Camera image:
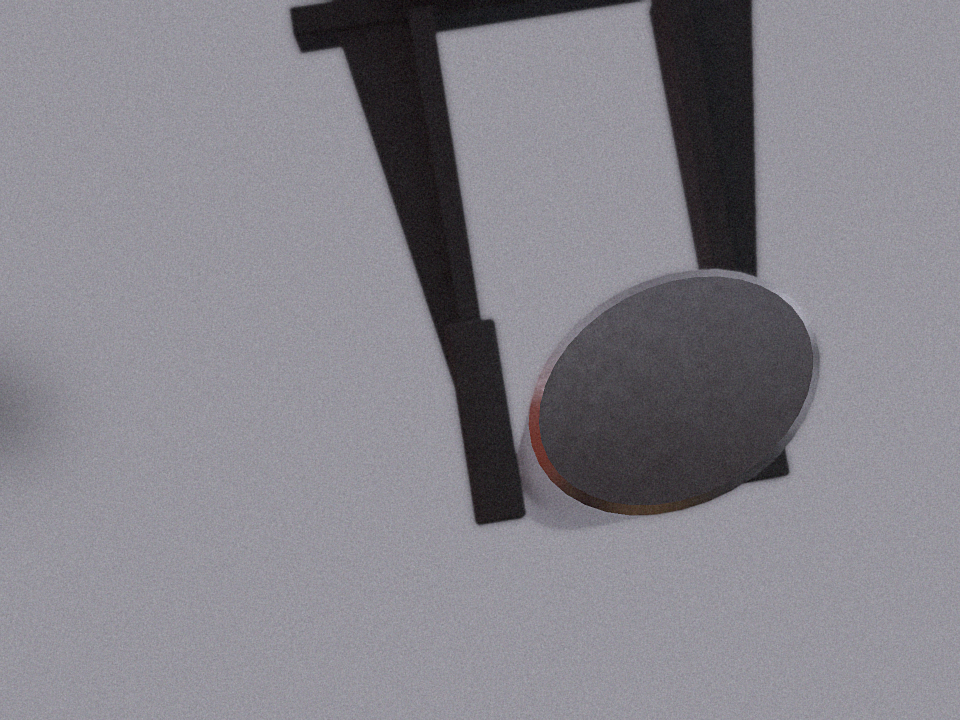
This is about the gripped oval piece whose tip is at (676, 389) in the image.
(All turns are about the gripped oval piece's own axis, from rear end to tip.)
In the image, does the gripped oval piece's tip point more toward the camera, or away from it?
toward
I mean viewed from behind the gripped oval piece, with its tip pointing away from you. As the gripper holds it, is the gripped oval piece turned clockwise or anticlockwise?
clockwise
